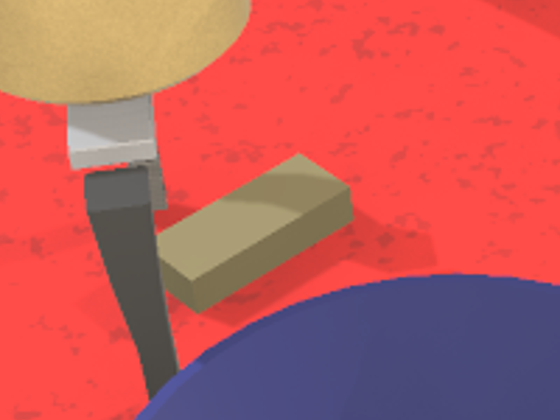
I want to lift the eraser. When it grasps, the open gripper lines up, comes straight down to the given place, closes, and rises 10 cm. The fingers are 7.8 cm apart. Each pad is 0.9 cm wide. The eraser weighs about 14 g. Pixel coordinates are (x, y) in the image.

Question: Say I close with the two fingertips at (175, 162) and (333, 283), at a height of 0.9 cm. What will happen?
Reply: It's held firmly, and lifts cleanly.
